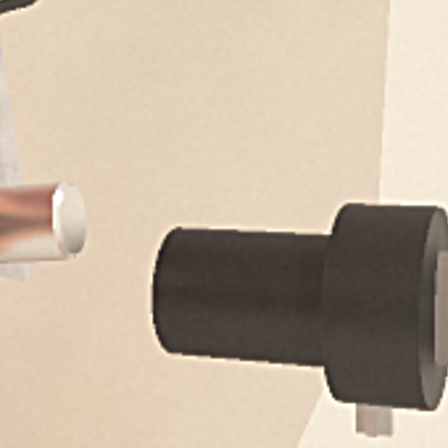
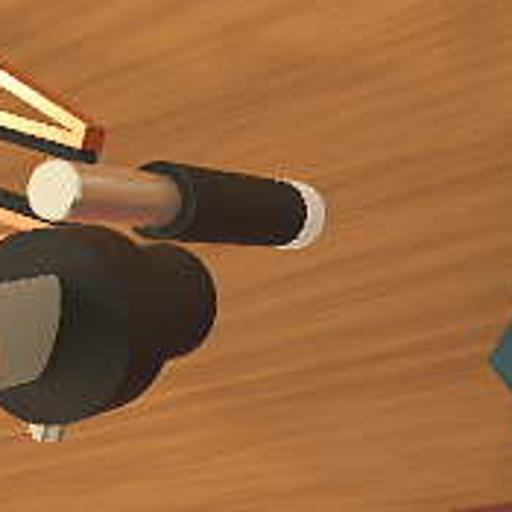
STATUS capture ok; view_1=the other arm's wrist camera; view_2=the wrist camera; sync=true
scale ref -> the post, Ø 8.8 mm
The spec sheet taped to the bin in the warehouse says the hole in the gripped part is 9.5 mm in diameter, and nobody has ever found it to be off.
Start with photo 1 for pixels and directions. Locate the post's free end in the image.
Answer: (73, 220)
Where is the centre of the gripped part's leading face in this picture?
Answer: (173, 290)
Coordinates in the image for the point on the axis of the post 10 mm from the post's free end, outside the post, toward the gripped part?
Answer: (158, 215)
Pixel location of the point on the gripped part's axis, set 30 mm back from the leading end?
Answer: (421, 307)
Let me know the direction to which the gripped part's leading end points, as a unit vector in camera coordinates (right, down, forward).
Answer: [-0.89, -0.02, 0.45]
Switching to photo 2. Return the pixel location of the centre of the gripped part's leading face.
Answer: (163, 300)
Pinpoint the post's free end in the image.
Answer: (51, 189)
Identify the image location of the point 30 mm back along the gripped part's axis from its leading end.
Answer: (50, 326)
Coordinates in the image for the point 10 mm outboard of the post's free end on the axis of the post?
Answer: (17, 185)
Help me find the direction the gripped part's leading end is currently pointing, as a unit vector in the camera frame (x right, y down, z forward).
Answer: [0.55, -0.10, 0.83]
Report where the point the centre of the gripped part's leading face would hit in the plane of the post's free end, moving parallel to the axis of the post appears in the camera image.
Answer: (173, 300)
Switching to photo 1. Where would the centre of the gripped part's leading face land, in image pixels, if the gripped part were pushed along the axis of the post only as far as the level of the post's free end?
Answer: (149, 291)
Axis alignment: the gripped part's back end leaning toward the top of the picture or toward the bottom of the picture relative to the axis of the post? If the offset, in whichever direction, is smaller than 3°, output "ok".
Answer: down
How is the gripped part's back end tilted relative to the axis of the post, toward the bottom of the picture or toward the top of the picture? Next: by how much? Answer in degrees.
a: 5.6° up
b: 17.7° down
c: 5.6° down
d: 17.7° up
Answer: c
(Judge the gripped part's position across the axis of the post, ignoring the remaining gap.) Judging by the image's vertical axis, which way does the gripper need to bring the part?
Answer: Up
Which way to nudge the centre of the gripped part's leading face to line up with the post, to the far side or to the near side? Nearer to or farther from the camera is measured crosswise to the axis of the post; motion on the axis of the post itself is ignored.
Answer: near side
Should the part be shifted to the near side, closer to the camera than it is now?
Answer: Yes
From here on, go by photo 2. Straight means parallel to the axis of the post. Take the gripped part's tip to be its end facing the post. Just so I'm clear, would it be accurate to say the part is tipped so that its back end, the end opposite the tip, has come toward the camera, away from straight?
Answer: No
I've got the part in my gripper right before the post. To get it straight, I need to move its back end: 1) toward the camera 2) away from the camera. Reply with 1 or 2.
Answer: 1
